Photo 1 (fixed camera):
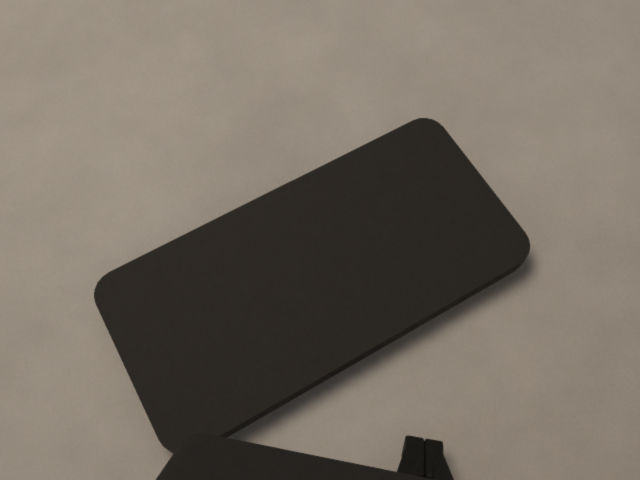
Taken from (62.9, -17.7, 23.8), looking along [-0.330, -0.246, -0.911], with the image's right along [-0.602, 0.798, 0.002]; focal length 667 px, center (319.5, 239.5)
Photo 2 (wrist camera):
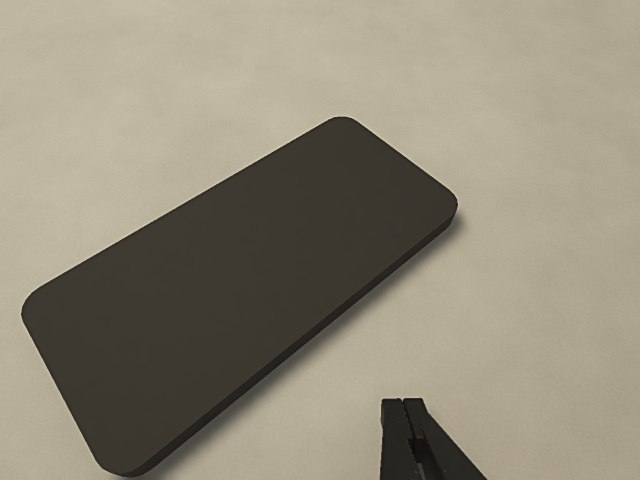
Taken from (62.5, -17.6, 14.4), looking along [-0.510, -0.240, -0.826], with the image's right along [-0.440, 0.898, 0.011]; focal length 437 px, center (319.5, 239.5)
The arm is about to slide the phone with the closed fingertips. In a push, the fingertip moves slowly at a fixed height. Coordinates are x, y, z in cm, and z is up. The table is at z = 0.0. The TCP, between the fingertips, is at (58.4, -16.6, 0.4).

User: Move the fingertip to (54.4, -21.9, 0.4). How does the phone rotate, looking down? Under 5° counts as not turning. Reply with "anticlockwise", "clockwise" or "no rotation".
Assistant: anticlockwise

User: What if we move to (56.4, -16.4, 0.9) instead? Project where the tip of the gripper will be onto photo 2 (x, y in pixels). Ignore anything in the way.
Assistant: (433, 350)

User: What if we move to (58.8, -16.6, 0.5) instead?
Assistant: (397, 421)
